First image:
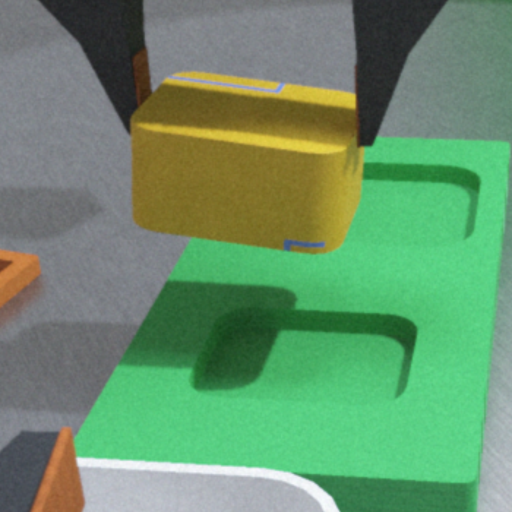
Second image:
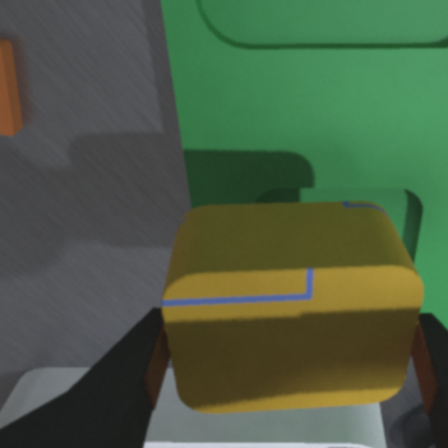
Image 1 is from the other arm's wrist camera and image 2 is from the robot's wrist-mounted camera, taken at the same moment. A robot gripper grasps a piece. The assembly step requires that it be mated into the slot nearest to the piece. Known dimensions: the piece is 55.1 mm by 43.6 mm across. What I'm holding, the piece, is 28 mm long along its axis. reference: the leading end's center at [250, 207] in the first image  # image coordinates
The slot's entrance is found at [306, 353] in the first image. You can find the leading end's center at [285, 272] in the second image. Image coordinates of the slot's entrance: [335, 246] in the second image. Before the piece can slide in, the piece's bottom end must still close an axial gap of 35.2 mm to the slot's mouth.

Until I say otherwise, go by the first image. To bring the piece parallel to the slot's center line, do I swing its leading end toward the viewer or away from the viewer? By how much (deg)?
0.8° toward
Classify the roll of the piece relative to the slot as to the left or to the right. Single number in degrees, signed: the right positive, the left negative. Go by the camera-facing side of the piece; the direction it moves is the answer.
-1.3
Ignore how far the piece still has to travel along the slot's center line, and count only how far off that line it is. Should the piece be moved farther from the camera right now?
No
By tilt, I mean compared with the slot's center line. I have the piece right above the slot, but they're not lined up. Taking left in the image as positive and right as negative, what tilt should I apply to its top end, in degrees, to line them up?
5.7°
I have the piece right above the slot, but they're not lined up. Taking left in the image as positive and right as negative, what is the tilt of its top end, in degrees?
-5.7°
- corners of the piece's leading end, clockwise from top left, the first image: [174, 161], [365, 188], [336, 259], [123, 227]
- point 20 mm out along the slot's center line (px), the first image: [303, 287]
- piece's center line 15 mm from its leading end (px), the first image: [252, 155]
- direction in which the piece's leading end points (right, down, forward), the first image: [-0.09, 0.88, 0.47]
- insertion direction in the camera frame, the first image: [0.01, 0.88, 0.48]
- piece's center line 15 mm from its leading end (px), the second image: [289, 309]
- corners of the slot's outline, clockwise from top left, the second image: [250, 188], [427, 188], [408, 295], [257, 295]
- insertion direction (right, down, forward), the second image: [0.01, -0.57, 0.82]
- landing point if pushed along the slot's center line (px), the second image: [288, 207]
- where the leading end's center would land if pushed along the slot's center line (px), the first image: [258, 320]
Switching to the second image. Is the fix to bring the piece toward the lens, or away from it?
Away from the lens, 16.2 mm.
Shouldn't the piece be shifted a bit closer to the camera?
No
